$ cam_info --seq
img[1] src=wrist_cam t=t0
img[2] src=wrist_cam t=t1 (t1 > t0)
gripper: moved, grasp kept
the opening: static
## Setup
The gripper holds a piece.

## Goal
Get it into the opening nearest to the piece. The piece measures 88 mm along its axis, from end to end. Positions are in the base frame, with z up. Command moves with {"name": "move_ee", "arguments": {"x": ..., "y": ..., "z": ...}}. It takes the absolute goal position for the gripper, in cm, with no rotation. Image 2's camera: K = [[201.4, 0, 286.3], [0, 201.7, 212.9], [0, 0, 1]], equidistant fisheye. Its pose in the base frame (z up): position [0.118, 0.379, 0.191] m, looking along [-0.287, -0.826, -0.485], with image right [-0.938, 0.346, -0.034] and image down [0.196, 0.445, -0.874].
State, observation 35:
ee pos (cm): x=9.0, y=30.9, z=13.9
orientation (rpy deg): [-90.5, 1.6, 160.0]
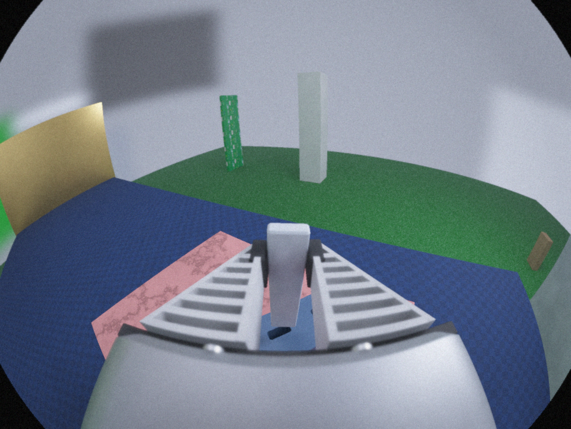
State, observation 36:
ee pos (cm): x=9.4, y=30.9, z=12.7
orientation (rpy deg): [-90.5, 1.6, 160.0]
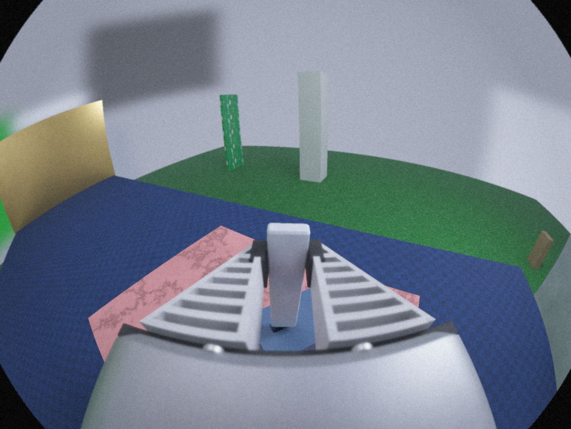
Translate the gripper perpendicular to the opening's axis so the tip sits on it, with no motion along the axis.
{"name": "move_ee", "arguments": {"x": 9.4, "y": 30.7, "z": 12.7}}
